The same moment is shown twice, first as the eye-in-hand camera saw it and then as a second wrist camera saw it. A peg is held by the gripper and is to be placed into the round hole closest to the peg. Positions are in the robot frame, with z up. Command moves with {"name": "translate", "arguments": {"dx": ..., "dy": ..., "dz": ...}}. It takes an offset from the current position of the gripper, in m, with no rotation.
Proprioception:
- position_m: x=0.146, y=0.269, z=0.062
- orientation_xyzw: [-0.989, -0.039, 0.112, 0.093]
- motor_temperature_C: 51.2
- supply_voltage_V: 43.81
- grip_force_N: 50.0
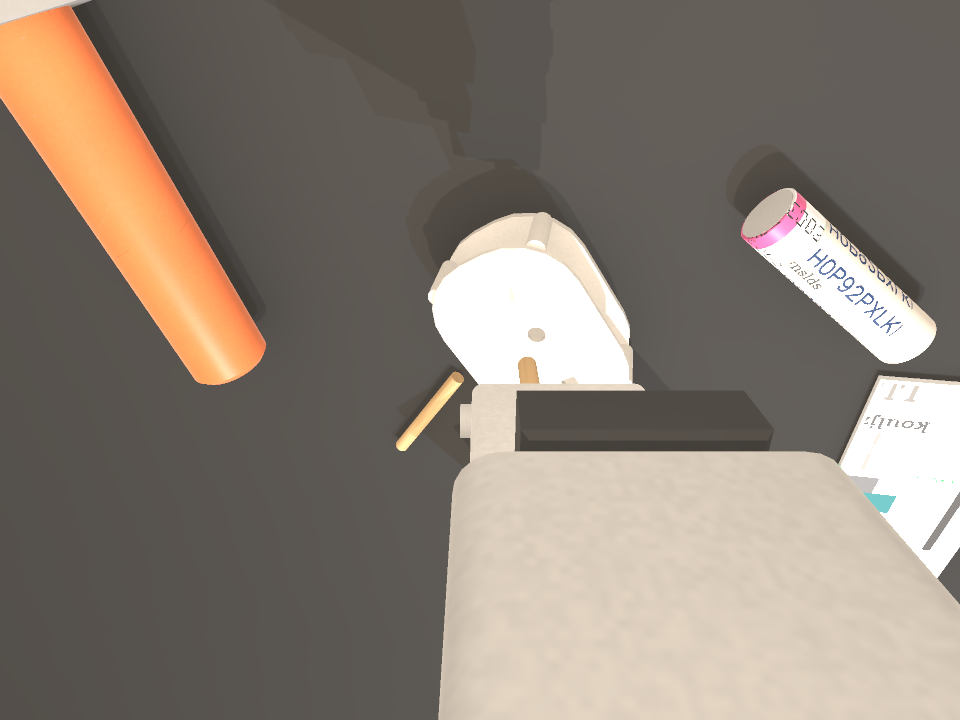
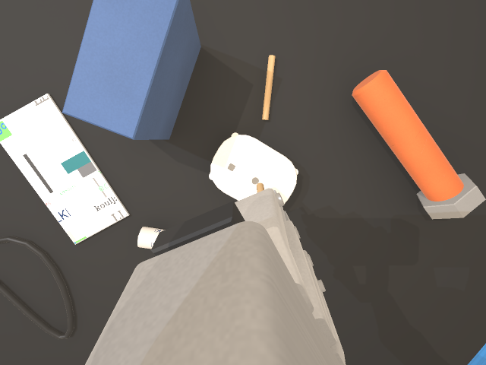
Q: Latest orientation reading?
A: [-0.989, -0.039, 0.112, 0.093]

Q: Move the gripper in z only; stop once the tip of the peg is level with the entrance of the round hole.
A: {"name": "translate", "arguments": {"dx": 0.000, "dy": 0.000, "dz": -0.013}}
